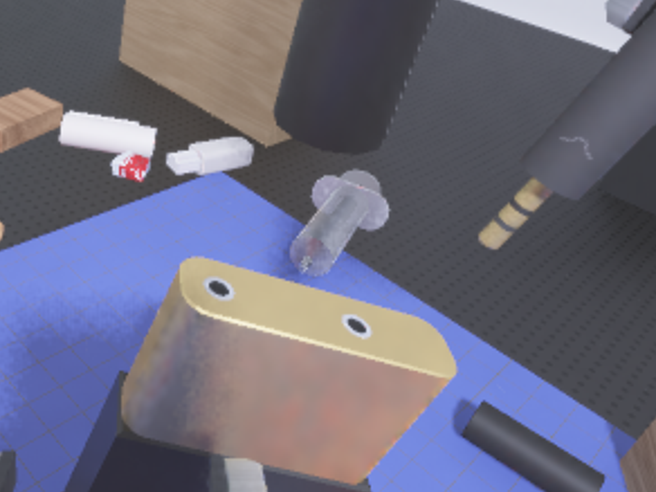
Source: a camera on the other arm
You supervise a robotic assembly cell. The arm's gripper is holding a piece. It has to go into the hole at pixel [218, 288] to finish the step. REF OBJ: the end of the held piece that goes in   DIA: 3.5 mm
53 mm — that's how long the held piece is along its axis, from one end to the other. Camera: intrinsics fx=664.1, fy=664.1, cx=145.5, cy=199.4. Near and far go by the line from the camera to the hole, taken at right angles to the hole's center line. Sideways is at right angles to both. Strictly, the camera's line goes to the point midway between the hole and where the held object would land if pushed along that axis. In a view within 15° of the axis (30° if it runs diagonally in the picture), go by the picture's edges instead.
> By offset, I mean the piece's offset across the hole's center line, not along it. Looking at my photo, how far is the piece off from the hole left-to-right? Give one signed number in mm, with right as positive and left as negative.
+32.5 mm
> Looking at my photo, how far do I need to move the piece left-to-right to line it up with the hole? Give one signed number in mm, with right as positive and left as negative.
-32.5 mm
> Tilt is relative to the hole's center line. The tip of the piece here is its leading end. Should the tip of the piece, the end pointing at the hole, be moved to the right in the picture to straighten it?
Yes
